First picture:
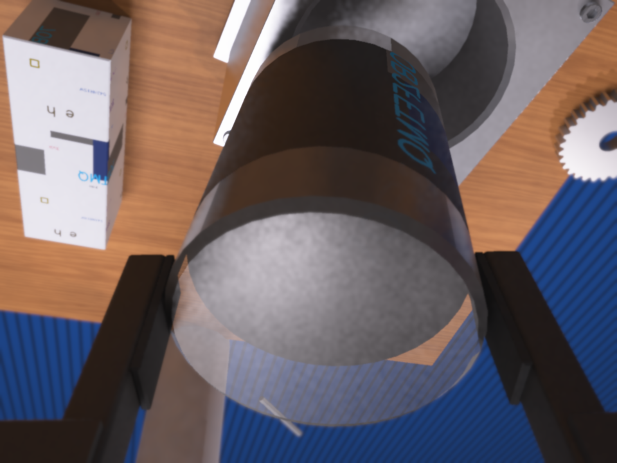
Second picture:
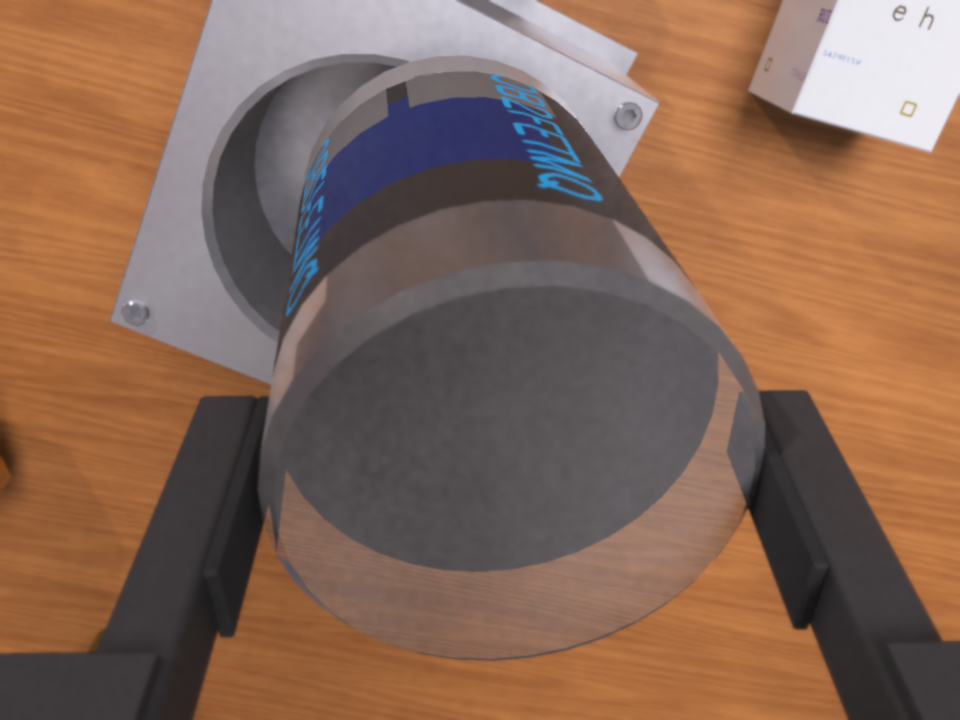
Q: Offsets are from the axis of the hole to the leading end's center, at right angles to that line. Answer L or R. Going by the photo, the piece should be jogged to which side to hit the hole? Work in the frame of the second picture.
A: L

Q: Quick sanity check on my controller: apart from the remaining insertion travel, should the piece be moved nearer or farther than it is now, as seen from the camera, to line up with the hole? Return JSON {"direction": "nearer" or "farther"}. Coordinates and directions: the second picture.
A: {"direction": "farther"}

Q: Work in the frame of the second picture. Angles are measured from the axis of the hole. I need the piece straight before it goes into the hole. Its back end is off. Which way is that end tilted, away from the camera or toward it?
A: Away from the camera.

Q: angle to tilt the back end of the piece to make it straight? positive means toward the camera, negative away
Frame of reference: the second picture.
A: +5°

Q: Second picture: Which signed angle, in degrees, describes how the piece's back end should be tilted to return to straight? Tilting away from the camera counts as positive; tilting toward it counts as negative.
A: -5°

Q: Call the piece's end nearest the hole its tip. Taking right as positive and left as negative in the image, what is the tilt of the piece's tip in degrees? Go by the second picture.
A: -7°

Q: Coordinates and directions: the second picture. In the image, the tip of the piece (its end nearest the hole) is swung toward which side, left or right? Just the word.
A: left

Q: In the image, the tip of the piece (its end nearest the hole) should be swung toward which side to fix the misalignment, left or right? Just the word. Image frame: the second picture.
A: right
